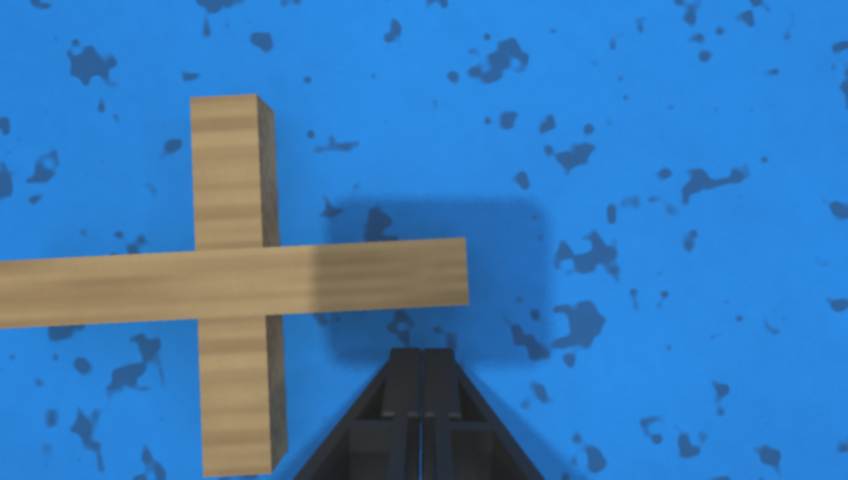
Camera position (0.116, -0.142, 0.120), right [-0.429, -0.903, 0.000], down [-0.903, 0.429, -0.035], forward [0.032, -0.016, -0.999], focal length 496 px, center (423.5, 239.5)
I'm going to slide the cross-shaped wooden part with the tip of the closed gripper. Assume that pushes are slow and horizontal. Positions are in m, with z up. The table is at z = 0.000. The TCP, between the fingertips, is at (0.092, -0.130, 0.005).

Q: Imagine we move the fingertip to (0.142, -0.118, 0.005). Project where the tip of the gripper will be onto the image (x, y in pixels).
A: (284, 201)

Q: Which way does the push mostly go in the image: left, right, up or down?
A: up

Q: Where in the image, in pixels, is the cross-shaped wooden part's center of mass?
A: (241, 281)

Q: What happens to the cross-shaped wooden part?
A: It slides, and turns counterclockwise by about 35° (seen from above).

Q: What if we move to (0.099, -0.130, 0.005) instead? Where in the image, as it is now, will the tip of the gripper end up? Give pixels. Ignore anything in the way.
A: (408, 346)

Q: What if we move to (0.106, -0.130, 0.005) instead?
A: (395, 320)

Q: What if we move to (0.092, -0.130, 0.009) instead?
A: (421, 380)

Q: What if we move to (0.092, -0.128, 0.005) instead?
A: (415, 379)

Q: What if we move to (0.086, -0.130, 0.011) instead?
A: (433, 407)
